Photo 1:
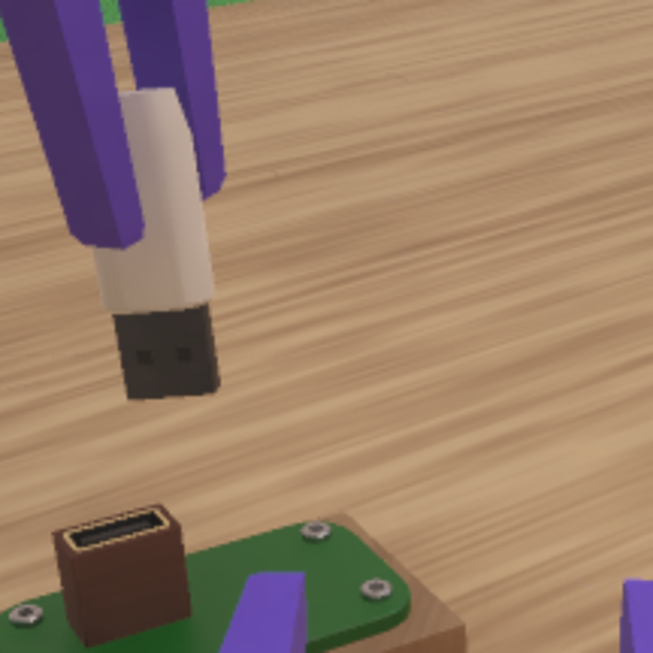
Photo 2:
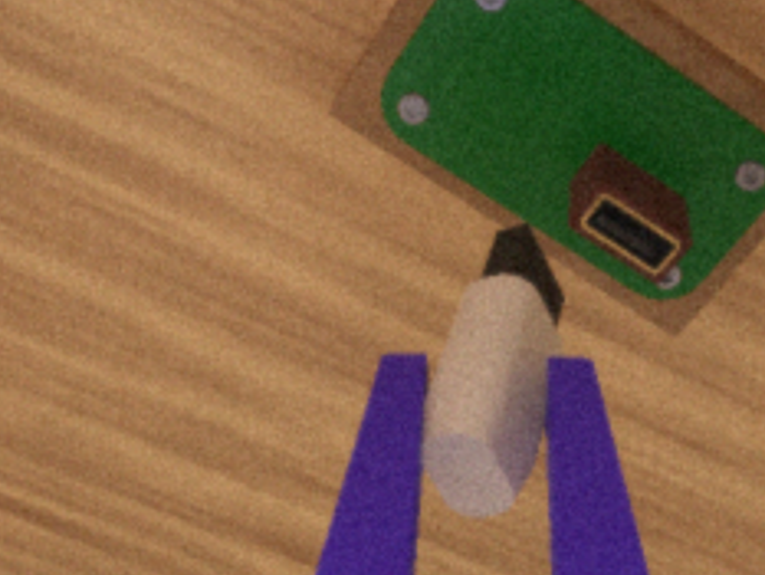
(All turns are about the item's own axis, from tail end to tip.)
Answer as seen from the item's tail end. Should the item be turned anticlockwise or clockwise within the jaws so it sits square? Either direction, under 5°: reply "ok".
Clockwise
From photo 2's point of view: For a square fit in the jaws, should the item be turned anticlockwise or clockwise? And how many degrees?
Clockwise, 26°
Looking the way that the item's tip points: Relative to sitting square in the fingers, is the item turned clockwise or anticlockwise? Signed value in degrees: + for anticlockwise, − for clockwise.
26
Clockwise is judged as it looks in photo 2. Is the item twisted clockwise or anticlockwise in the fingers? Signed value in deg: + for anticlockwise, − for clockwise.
26
